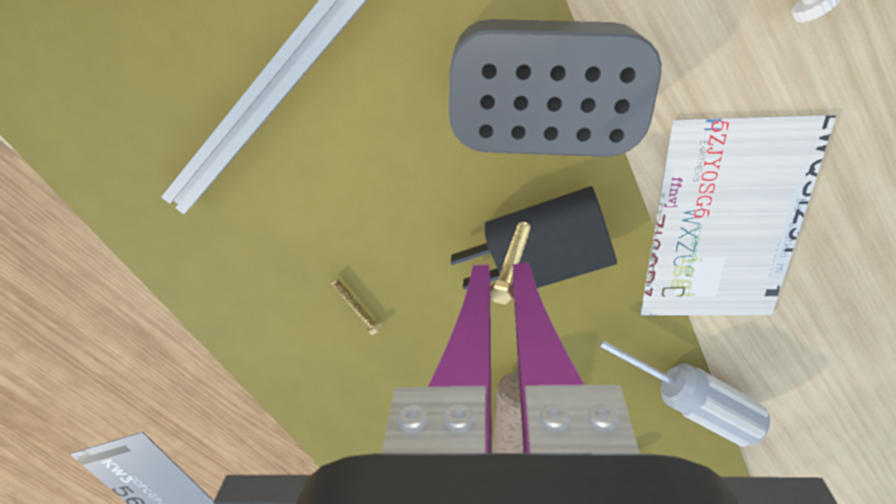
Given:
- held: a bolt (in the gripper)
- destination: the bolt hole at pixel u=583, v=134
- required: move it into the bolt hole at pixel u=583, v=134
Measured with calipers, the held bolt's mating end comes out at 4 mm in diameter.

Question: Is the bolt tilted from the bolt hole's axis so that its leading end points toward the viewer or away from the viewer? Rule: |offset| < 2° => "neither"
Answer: toward
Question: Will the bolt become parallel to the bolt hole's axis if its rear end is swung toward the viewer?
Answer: yes
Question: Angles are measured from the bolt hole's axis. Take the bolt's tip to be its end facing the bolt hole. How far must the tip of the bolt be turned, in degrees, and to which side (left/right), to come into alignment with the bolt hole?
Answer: 17 degrees, left
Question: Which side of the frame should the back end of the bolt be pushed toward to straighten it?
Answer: Right
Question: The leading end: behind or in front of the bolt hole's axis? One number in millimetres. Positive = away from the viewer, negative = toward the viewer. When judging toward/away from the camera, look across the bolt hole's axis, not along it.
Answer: +15.9
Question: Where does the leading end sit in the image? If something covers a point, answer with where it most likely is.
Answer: (524, 227)
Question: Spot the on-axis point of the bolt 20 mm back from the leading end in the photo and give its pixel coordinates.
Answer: (509, 269)
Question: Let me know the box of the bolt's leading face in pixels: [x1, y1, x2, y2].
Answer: [518, 222, 530, 231]
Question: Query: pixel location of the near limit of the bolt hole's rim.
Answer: (582, 127)
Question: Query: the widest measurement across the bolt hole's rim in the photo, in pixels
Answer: 16 px
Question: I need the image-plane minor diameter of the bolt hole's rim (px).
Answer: 14 px
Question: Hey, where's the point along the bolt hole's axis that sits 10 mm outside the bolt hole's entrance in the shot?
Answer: (588, 145)
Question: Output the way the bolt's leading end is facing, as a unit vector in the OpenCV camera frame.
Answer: [0.31, -0.64, 0.71]
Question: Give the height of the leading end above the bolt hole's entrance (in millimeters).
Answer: 20.6 mm
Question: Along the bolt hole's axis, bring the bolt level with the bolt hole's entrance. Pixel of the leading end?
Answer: (520, 198)
